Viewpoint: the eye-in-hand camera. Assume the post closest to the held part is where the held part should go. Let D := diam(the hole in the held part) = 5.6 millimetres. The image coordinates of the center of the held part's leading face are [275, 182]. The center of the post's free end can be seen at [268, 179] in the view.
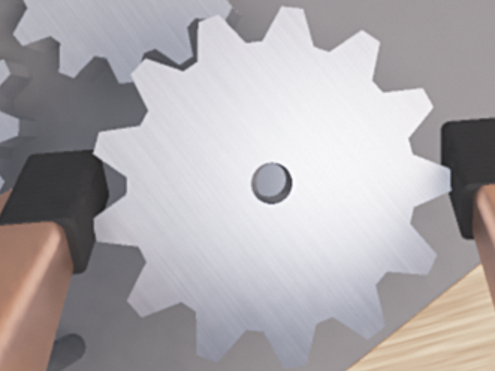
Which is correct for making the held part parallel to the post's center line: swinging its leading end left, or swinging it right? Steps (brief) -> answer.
Leading end at [275, 182]
10 mm back along its center line: [271, 183]
If it were straight, that would be at [265, 183]
The difference has a component of 6.3 px right
At about 7.59 px/mm, that's 6.3 / 7.59 = 0.8 mm
Its rear end leans asin(0.8 / 10) = 5° that way, so its leading end points left
=> Right

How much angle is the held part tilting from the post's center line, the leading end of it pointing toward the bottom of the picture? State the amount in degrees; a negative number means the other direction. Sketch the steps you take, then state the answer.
Leading end at [275, 182]
10 mm back along its center line: [271, 183]
If it were straight, that would be at [265, 183]
The difference has a component of 0.3 px toward the top of the picture
At about 7.71 px/mm, that's 0.3 / 7.71 = 0.0 mm
Its rear end leans asin(0.0 / 10) = 0° that way
=> 0

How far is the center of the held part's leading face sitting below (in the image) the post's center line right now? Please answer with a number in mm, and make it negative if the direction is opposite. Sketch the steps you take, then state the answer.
Leading end at [275, 182], post at [268, 179]
Gap along the axis ≈ 9.2 mm
Pushed straight on, it lands at [284, 180]
Its miss has a component of 1.5 px toward the bottom of the picture
Scale that way ≈ 6.55 px/mm
Offset = 1.5 / 6.55 = 0.2 mm
=> 0.2

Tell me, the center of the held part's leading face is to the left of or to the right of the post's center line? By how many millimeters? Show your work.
Leading end at [275, 182], post at [268, 179]
Gap along the axis ≈ 9.2 mm
Pushed straight on, it lands at [284, 180]
Its miss has a component of 15.4 px right
Scale that way ≈ 6.46 px/mm
Offset = 15.4 / 6.46 = 2.4 mm
=> Right, 2.4 mm
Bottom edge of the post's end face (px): [268, 196]
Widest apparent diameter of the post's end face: 34 px
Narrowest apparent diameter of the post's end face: 33 px
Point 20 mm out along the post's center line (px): [246, 182]
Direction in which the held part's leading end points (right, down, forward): [-0.04, 0.12, 0.99]
